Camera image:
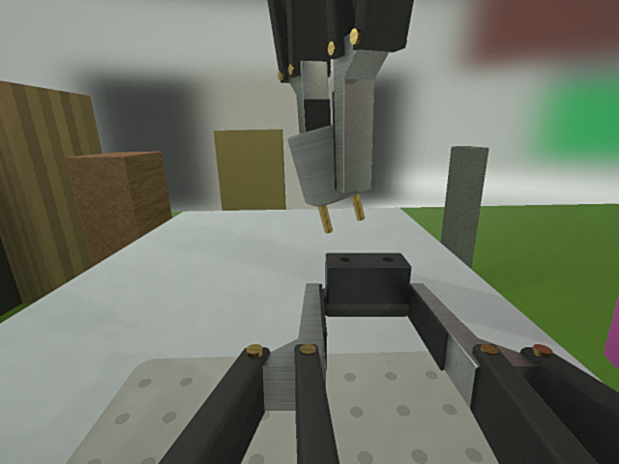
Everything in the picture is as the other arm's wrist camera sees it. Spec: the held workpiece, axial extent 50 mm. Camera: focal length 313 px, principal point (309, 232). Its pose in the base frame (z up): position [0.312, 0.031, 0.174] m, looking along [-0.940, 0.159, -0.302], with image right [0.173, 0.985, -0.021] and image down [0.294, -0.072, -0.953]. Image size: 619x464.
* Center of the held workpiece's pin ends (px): (345, 226)
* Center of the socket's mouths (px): (366, 259)
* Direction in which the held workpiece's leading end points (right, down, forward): [0.26, 0.92, 0.29]
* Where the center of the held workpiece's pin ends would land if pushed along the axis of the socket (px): (344, 240)
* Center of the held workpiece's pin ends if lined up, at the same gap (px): (367, 242)
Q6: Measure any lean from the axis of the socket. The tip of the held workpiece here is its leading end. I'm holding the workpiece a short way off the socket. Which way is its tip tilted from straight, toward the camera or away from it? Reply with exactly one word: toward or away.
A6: away
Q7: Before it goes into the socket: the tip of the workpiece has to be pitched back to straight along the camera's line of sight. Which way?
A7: Toward the lens
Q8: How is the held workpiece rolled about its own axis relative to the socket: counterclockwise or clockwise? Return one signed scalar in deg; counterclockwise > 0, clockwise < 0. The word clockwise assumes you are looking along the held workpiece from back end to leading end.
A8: 22
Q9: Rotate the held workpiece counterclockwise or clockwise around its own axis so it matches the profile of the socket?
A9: Clockwise
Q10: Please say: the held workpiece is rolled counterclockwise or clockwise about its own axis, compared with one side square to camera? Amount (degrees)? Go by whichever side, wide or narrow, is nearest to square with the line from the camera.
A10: 24° counterclockwise
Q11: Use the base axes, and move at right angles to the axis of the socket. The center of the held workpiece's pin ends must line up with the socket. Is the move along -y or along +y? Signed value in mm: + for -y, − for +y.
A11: -2
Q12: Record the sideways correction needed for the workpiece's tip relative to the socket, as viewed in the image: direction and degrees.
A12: Left, 15°
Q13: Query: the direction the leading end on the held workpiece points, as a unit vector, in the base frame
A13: [0.04, 0.24, -0.97]
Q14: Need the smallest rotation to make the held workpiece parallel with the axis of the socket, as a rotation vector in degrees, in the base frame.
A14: [-15, 2, 0]
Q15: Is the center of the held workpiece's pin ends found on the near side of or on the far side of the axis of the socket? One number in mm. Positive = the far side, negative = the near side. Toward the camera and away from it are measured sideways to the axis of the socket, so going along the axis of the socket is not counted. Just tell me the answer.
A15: 25
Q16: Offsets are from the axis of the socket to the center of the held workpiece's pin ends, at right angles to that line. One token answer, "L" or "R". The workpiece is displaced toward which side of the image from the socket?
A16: L
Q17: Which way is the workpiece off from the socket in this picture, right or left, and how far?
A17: Left, 11 mm
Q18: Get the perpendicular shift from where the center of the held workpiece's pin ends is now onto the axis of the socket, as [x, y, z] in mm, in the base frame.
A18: [27.0, 2.0, 0.0]
